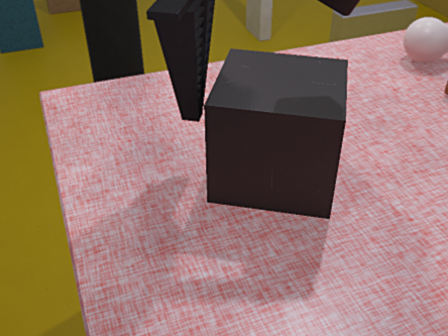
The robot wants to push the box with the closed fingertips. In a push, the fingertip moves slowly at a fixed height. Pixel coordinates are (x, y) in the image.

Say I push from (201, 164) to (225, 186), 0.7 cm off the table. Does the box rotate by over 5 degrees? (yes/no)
yes
